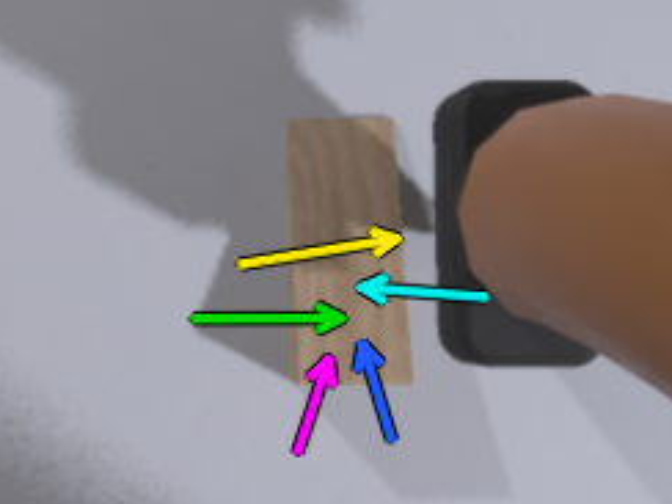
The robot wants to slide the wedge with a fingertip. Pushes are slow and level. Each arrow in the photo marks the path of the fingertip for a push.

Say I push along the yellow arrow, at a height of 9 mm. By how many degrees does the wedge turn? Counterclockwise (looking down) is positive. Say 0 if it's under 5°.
-37
